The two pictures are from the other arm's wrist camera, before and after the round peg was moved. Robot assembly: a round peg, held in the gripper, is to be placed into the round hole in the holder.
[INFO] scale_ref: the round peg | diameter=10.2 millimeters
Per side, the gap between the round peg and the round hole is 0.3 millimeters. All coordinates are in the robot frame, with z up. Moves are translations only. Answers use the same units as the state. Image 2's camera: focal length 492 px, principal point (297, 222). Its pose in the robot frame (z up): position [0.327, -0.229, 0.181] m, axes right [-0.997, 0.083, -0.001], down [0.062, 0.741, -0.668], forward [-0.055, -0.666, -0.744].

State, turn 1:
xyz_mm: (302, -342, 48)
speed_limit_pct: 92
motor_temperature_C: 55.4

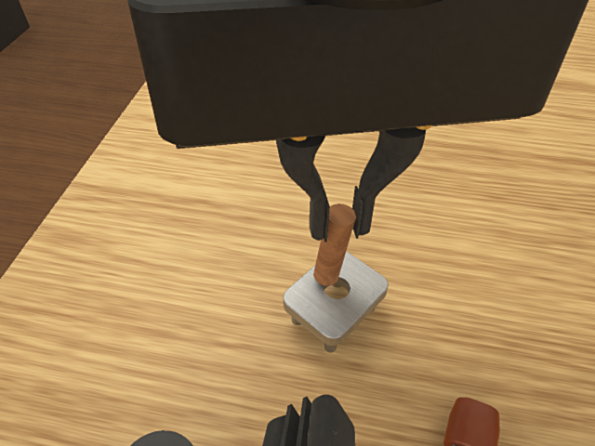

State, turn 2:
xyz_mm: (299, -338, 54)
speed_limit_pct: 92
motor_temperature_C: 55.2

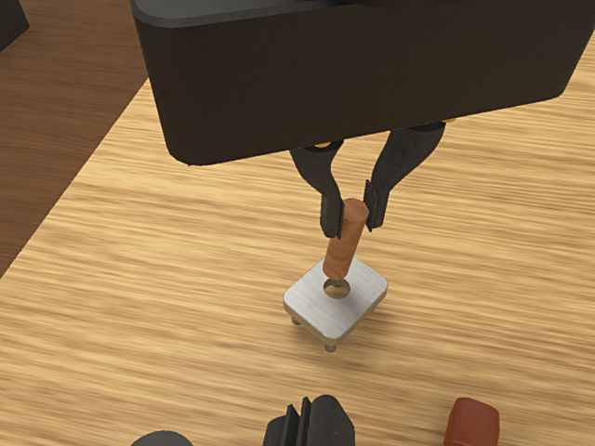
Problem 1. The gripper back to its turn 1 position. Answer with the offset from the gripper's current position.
(3, -4, -6)
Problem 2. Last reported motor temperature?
55.2 C
